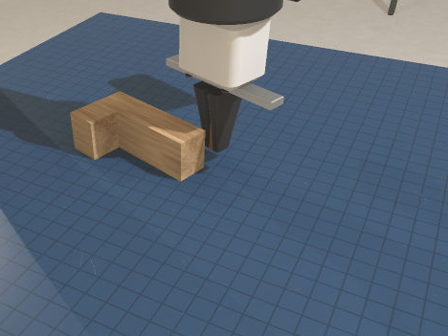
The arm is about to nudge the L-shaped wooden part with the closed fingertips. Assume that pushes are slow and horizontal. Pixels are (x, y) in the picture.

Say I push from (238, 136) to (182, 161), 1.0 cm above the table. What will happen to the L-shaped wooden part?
It slides, and turns clockwise by about 20° (seen from above).
